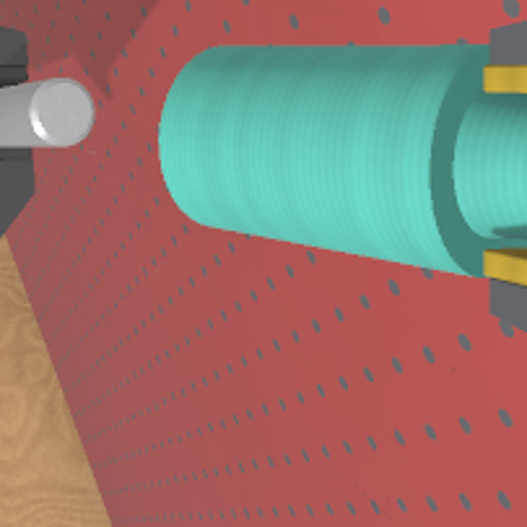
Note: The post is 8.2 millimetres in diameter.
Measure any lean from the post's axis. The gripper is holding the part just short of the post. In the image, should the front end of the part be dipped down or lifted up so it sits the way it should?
down
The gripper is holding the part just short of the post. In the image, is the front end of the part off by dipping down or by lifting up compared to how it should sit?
up
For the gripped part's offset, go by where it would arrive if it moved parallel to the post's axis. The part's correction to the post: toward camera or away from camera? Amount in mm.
Toward camera, 2.0 mm.
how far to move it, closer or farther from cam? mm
closer, 2.0 mm
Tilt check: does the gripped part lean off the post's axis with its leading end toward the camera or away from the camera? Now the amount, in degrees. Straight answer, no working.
toward, 19.7 deg
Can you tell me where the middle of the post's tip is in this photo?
(64, 111)
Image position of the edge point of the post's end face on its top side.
(63, 83)
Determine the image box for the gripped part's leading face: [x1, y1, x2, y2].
[156, 46, 278, 226]
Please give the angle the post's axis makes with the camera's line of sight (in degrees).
21.2 deg
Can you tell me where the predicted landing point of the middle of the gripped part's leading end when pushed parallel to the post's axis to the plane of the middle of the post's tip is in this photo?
(82, 138)
